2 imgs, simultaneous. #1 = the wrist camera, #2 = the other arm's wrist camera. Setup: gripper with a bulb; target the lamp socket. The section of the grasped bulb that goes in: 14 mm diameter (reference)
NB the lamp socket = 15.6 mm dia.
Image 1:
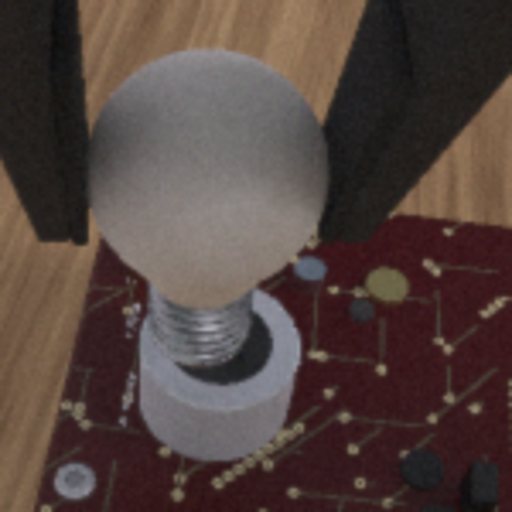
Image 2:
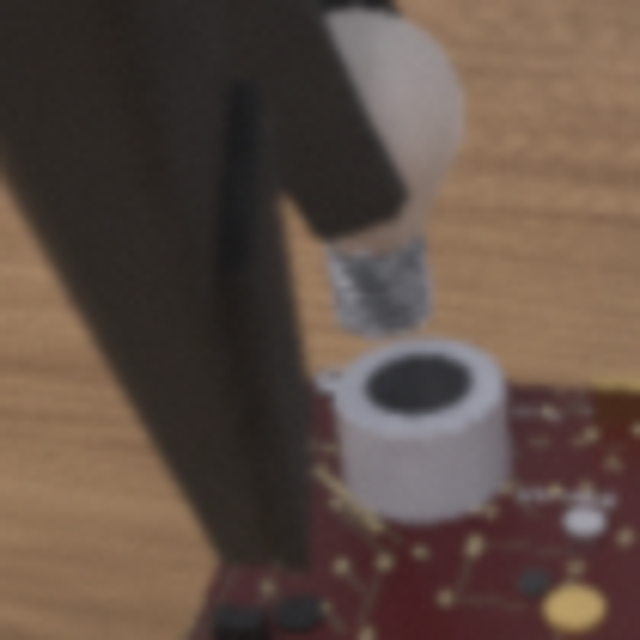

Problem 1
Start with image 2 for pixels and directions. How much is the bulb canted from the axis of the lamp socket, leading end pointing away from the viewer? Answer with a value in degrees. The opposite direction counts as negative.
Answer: -1
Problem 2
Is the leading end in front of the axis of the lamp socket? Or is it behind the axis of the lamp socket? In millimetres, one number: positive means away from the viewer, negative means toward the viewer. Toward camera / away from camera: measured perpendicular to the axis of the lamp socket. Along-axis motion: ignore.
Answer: +4
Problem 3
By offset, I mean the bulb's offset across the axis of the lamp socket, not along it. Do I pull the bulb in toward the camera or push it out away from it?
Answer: Pull it in toward the camera, 4 mm.
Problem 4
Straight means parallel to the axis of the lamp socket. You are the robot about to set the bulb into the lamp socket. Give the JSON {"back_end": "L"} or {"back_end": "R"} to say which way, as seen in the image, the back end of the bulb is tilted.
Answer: {"back_end": "L"}
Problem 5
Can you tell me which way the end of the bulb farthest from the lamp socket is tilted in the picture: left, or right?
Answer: Left
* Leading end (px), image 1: (199, 327)
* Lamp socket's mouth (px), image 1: (220, 341)
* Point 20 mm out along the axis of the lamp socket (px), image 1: (230, 251)
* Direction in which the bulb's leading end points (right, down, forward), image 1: [0.02, 0.64, 0.76]
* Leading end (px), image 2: (385, 315)
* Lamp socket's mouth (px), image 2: (418, 384)
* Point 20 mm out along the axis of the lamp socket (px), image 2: (406, 261)
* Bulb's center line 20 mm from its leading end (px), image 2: (367, 188)
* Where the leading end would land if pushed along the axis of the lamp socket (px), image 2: (391, 369)
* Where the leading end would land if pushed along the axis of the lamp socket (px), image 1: (195, 364)
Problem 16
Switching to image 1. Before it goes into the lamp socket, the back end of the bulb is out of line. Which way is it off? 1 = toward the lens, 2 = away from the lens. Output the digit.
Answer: 1
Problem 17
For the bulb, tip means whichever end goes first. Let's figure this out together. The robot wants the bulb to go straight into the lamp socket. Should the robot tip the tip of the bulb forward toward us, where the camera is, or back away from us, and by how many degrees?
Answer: Forward toward us, 2 degrees.
